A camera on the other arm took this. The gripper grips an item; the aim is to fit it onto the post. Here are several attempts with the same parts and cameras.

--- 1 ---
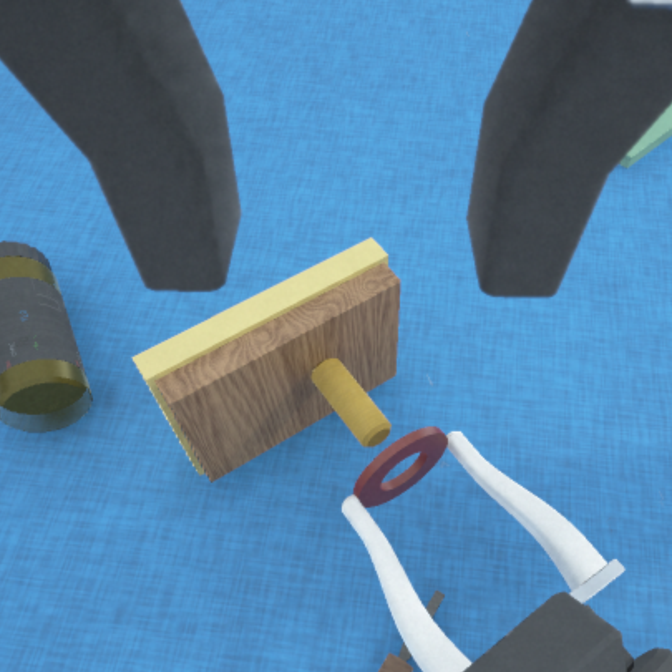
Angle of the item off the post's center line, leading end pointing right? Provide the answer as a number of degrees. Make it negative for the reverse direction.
0.0

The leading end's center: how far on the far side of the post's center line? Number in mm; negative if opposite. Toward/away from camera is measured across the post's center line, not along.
4.6
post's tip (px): [379, 438]
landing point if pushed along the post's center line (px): [380, 441]
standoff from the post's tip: 13.8 mm

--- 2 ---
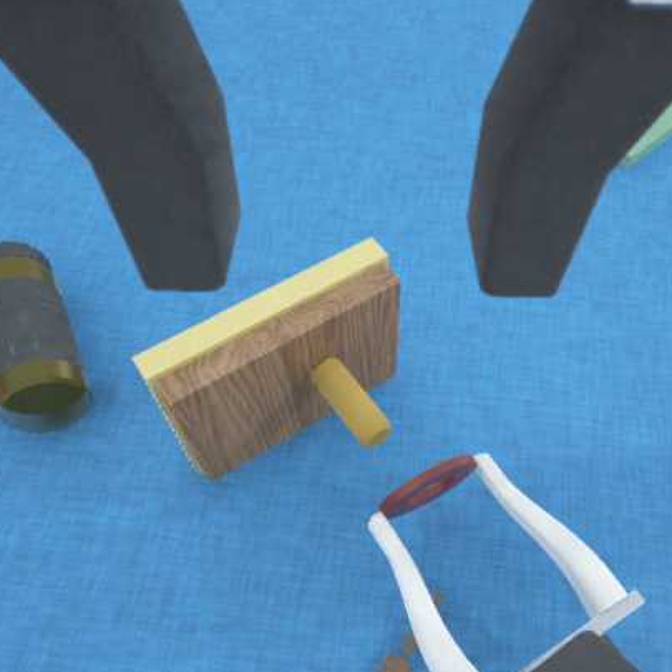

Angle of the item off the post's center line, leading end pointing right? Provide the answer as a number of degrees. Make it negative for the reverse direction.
8.3

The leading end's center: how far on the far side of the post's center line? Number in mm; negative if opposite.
14.0
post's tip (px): [379, 438]
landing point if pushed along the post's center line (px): [392, 441]
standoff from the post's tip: 25.8 mm

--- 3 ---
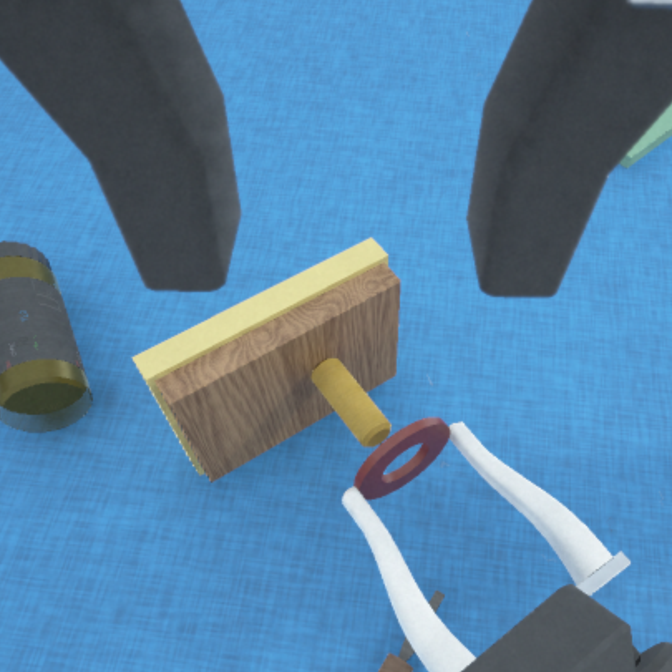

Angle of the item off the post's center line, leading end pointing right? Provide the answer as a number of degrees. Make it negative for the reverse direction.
0.0

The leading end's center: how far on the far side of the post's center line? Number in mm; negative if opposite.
-1.1
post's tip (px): [379, 438]
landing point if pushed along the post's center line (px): [382, 434]
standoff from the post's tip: 13.2 mm

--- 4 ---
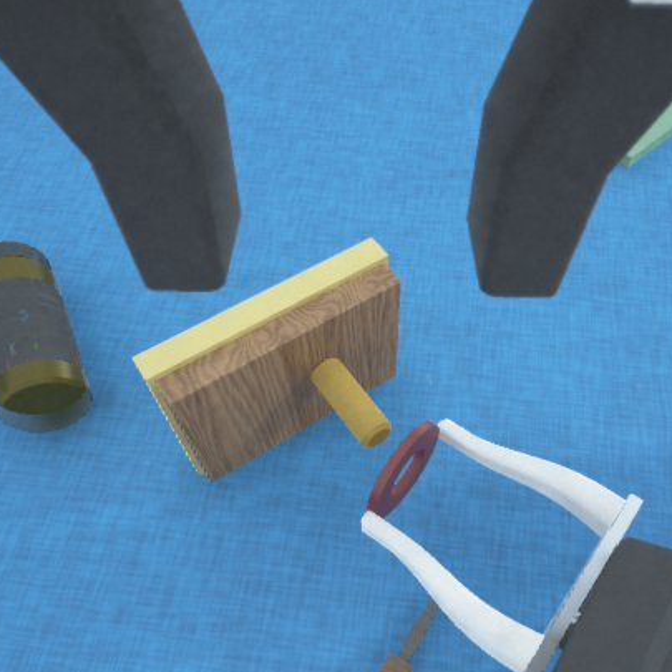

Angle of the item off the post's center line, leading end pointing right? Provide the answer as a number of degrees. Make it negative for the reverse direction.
-17.8

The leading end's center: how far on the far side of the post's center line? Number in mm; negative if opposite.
2.2
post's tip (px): [379, 438]
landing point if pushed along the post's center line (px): [378, 440]
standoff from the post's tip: 16.4 mm

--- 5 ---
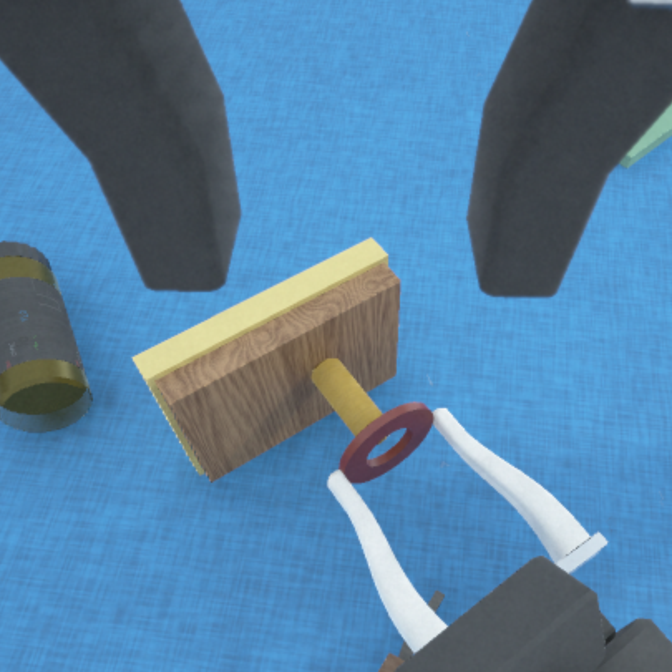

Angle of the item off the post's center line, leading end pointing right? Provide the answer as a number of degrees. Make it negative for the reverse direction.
0.0

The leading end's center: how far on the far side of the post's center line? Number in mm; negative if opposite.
1.8
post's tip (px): [379, 438]
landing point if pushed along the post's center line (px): [382, 437]
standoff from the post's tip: 1.7 mm

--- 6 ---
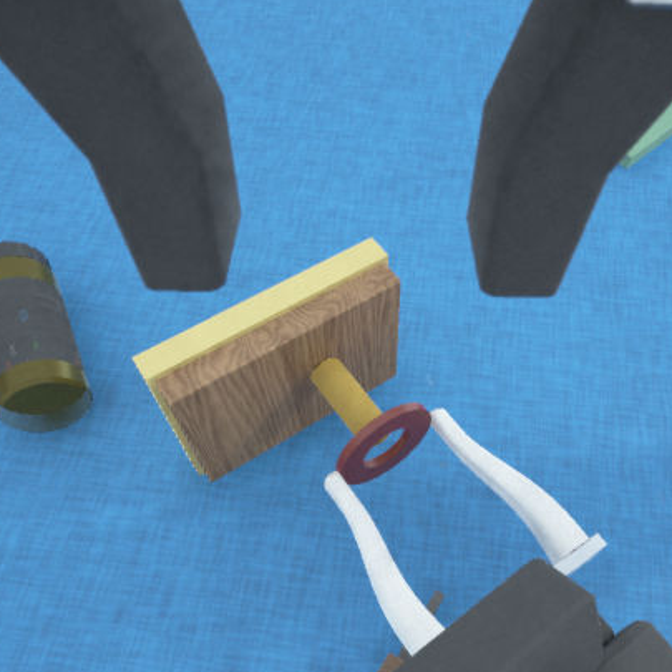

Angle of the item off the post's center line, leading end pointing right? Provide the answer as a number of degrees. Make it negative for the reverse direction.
0.0

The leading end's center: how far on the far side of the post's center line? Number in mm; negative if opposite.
0.0
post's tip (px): [379, 438]
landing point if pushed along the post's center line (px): [379, 438]
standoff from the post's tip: 2.0 mm

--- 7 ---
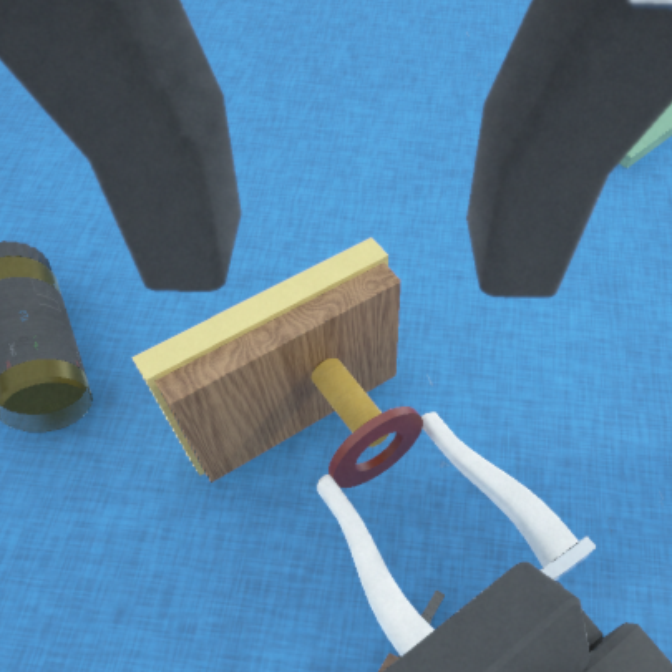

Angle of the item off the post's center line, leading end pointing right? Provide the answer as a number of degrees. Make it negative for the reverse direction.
0.0

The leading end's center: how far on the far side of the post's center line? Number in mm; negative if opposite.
1.8
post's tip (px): [379, 438]
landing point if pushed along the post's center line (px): [373, 444]
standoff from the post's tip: 0.2 mm

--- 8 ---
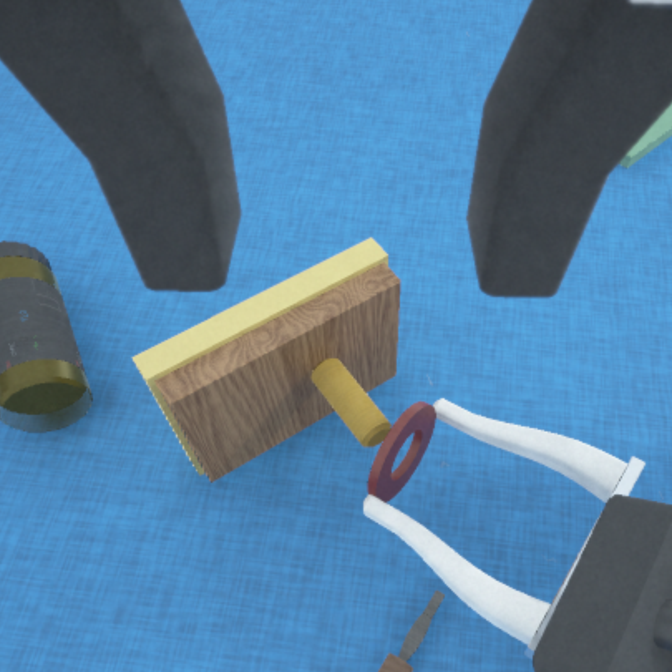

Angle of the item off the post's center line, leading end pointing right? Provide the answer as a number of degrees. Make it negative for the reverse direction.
-21.5

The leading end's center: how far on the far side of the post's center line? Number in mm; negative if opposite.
1.8
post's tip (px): [379, 438]
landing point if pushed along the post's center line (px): [386, 434]
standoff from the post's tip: 9.8 mm
